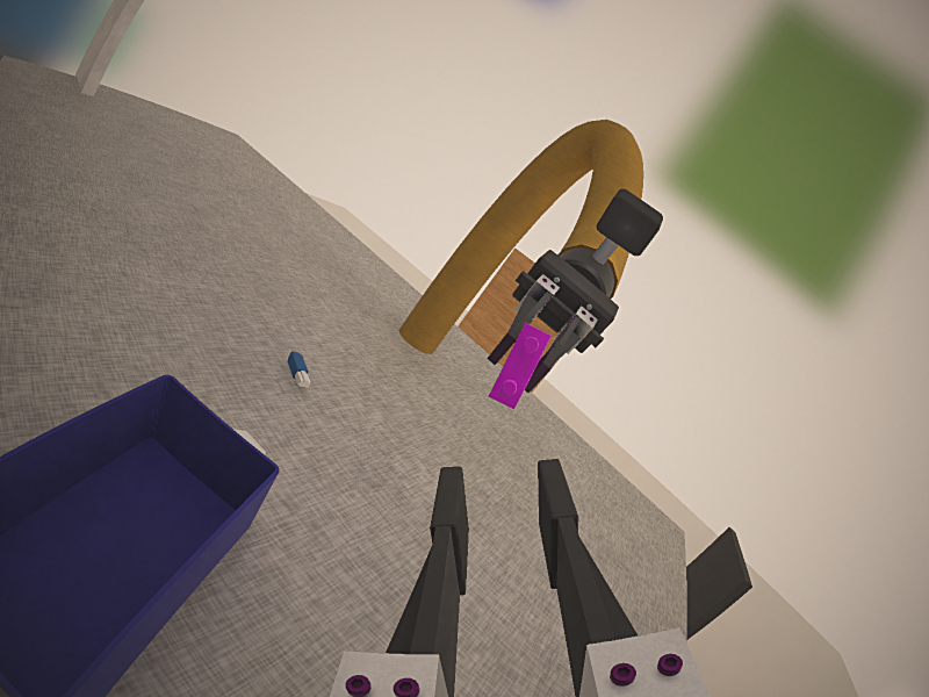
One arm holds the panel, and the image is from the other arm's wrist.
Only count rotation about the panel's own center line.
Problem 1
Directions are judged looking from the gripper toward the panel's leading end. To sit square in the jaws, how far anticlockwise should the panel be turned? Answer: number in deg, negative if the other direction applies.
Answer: 13.3
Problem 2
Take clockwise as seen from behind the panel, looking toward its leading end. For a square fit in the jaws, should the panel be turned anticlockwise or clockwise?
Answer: Anticlockwise
